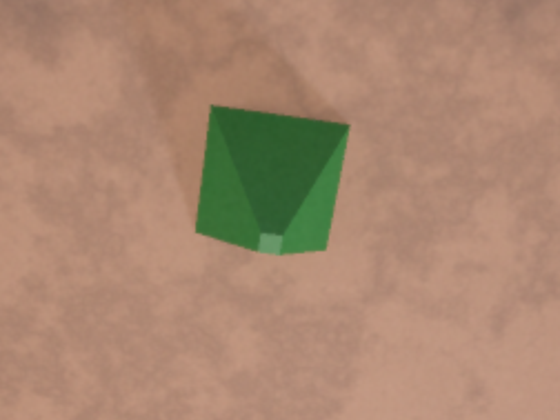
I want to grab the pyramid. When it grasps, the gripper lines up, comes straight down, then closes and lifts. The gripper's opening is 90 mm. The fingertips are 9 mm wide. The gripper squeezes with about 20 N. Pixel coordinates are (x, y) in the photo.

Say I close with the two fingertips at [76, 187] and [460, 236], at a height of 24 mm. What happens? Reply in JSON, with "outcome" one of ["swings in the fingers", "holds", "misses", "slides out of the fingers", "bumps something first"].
{"outcome": "holds"}
